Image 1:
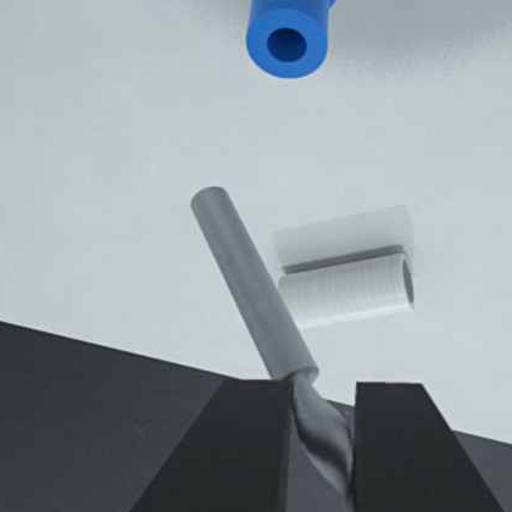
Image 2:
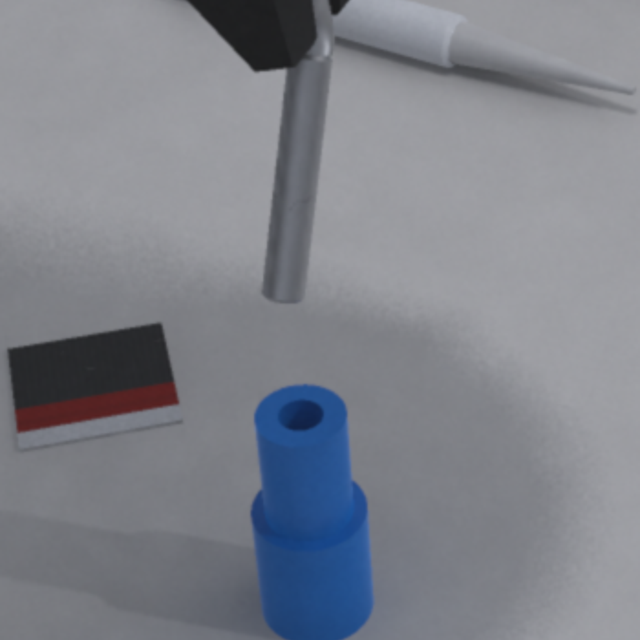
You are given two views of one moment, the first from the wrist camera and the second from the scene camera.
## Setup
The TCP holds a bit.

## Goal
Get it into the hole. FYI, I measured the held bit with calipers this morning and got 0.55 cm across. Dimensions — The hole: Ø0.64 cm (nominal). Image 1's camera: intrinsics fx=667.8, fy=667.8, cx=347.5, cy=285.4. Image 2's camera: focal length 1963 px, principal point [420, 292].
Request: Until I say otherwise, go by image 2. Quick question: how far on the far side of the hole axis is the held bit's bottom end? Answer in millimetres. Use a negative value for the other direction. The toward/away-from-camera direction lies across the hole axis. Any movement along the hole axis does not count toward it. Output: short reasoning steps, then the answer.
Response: Image 2: leading end at [282, 299], hole at [300, 415]
Image 1: leading end at [208, 198], hole at [286, 45]
Let g be the gap along the axis, d the offset away from image 2's camera, and s the offset to the right in image 2
s ≈ -1.0 mm
In image 2 it looks 14.7 mm out along the axis: 0.74 g + 0.67 d = 14.7
In image 1 it looks 21.1 mm out along the axis: 0.59 g - 0.45 d + 0.67 s = 21.1
Solving: g = 29.1 mm, d = -10.2 mm
=> -10.2
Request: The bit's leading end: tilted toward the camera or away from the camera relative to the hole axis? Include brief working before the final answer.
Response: If it were straight, the bit would be seen about 51° from end-on
It's seen about 76° from end-on
Its back end leans 76 - 51 = 25° away from the camera, so its leading end points toward the camera
=> toward
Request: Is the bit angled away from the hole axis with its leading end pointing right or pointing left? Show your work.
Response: Leading end at [282, 299]
30 mm back along its center line: [309, 62]
If it were straight, that would be at [263, 98]
The difference has a component of 49.9 px right
At about 8.42 px/mm, that's 49.9 / 8.42 = 5.9 mm
Its back end leans asin(5.9 / 30) = 11° that way, so its leading end points left
=> left
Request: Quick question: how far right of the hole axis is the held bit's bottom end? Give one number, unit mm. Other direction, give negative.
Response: -1.0
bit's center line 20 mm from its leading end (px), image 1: [263, 309]
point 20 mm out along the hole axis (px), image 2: [290, 303]
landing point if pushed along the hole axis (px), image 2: [298, 465]
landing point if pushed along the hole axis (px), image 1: [229, 63]
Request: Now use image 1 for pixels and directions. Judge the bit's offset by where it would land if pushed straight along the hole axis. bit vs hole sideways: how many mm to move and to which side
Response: 8.6 mm, right
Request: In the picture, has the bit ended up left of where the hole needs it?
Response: Yes
